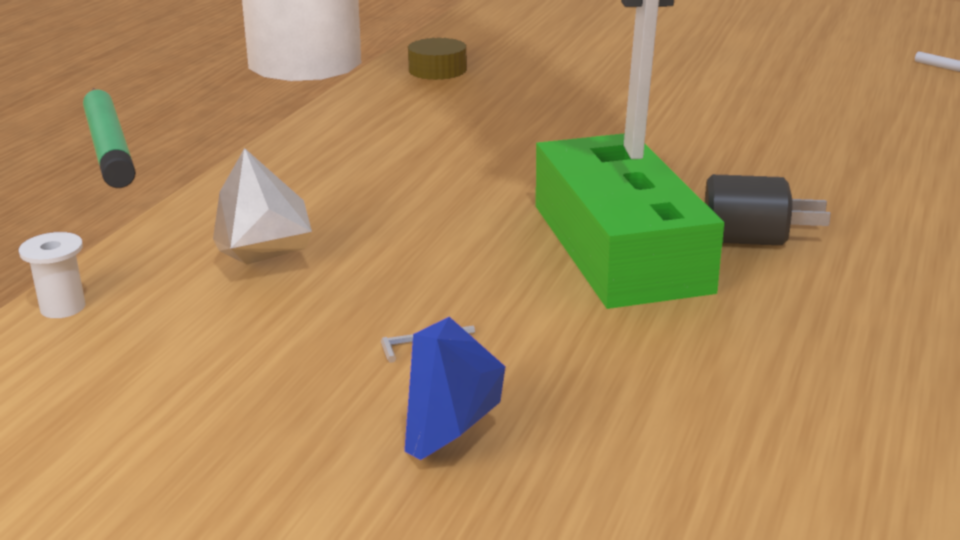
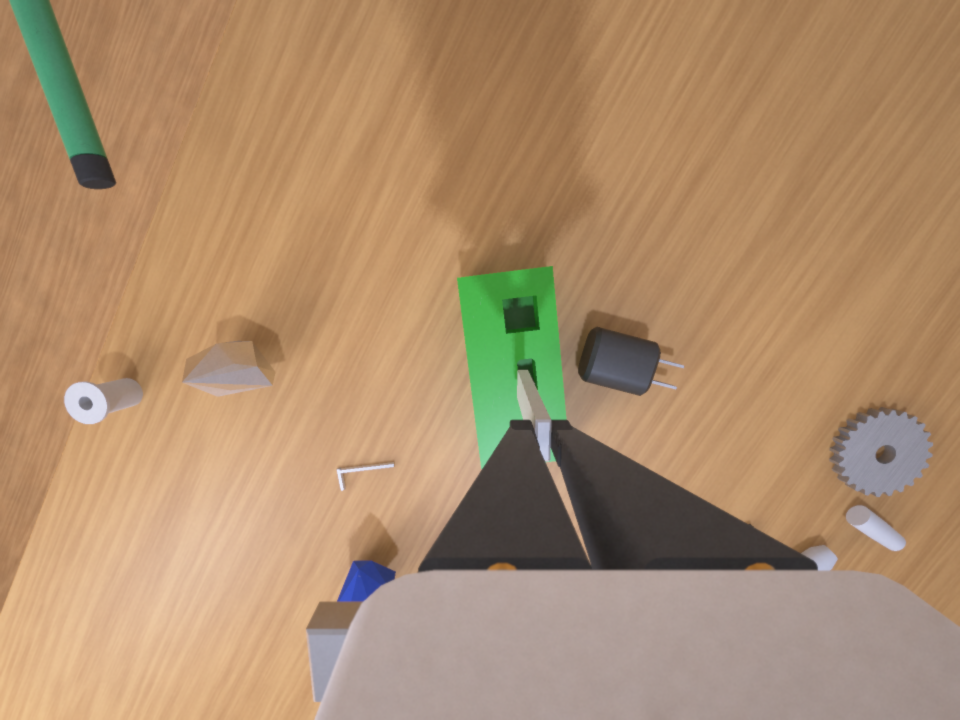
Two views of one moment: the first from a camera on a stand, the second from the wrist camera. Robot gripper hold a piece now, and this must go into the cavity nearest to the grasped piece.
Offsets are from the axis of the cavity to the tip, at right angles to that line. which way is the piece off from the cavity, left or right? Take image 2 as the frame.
left

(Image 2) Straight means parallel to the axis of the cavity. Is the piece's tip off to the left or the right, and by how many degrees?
The left, 2°

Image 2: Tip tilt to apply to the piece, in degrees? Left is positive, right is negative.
-2°

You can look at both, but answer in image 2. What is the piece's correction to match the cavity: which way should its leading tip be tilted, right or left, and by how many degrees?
Right, 2 degrees

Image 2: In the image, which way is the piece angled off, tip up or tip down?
Tip up

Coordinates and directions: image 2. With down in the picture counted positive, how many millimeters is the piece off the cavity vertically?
1.1 mm

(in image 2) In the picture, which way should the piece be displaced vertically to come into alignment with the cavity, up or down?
Up

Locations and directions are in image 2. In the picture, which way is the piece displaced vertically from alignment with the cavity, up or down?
Down

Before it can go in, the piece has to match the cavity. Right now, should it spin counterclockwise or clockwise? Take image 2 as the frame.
counterclockwise

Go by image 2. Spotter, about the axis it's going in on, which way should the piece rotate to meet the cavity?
Counterclockwise
